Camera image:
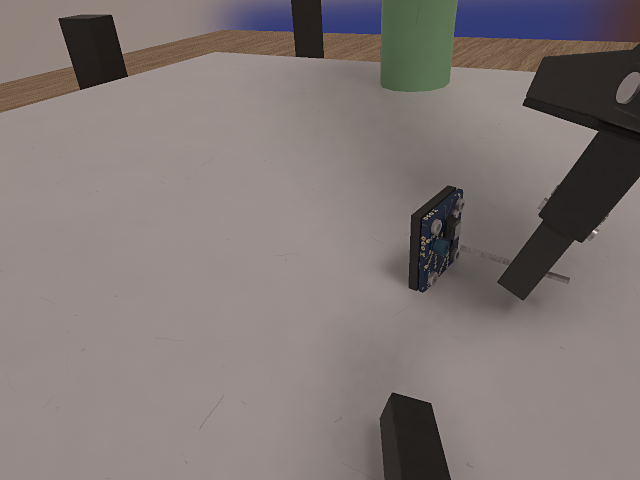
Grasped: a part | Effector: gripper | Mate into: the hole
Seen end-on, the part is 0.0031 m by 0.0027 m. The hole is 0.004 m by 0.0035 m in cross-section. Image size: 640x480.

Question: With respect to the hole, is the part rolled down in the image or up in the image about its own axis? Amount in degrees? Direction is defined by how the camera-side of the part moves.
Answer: Unclear from this view: somewhere between 23° up and 46° down. I'd look again from closer, or from another side.

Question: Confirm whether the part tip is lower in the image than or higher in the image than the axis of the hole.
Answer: Higher

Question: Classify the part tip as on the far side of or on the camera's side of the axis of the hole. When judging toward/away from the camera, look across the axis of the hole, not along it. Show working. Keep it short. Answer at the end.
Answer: Tip at (461, 247), hole at (446, 249)
Gap along the axis ≈ 2.6 mm
Pushed straight in, it lands at (455, 246)
Its miss has a component of 8.1 px away from the camera
Scale that way ≈ 0.76 px/mm
Offset = 8.1 / 0.76 = 10.7 mm
=> Far side
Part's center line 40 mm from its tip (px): (553, 276)
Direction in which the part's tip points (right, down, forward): [-0.78, -0.28, 0.57]
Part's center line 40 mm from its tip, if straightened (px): (553, 276)
